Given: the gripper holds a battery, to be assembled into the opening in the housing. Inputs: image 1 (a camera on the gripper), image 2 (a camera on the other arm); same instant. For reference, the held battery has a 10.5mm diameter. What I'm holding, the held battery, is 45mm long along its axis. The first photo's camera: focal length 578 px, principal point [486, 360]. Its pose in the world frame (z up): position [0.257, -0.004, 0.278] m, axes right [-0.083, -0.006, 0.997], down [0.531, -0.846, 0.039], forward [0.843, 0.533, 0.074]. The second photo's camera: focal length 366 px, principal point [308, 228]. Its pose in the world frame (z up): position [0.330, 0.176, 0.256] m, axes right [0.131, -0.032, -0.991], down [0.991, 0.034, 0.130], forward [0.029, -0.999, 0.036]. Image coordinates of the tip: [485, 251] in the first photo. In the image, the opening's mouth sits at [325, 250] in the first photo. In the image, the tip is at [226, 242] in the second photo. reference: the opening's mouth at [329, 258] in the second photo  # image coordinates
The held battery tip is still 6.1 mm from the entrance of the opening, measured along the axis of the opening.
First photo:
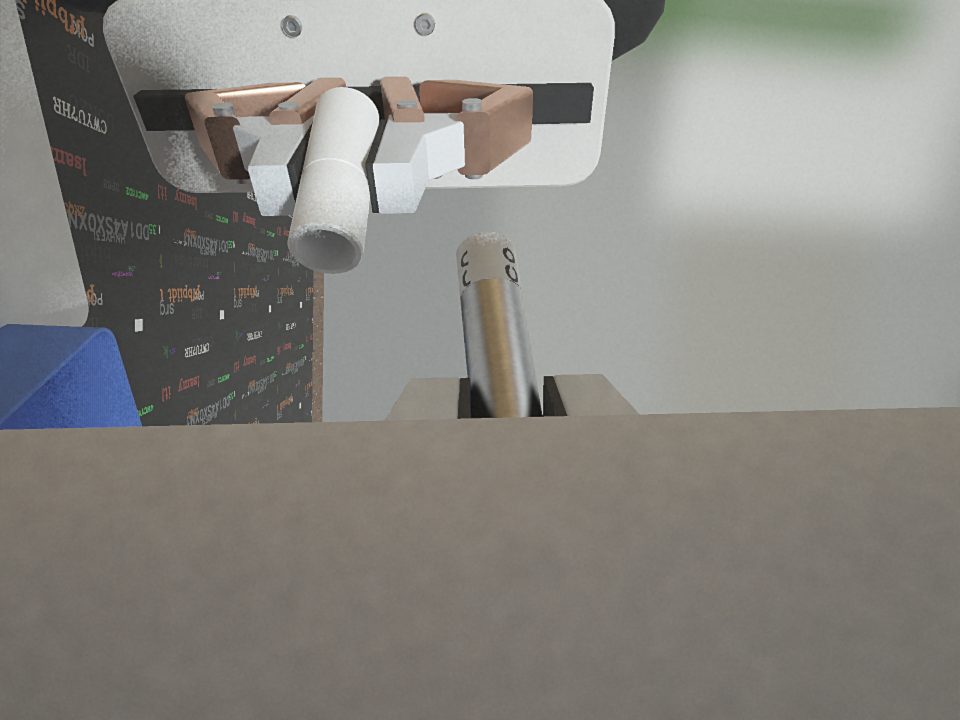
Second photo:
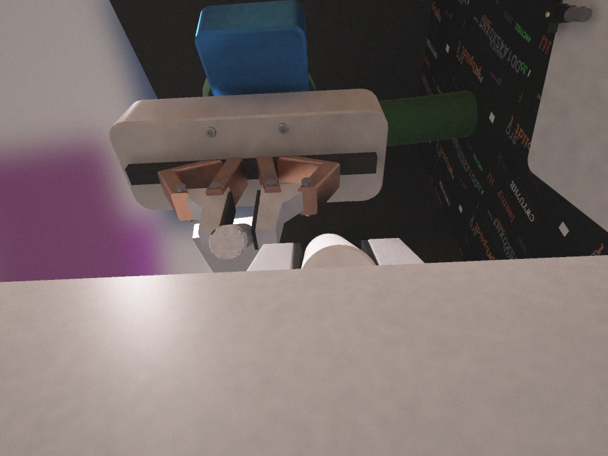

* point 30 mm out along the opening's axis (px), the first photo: [303, 387]
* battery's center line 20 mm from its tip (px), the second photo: [235, 238]

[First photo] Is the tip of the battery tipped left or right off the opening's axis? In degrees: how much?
4 degrees left
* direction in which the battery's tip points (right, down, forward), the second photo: [0.06, 0.03, -1.00]

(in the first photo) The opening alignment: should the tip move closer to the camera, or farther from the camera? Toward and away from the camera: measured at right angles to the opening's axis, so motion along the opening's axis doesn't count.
farther

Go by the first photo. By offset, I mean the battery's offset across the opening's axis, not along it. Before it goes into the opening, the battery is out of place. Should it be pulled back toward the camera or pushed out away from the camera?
Pushed out
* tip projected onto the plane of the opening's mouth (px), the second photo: [221, 244]
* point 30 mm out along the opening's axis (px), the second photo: [325, 249]
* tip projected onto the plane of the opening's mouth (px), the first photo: [484, 226]
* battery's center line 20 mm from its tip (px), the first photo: [497, 345]
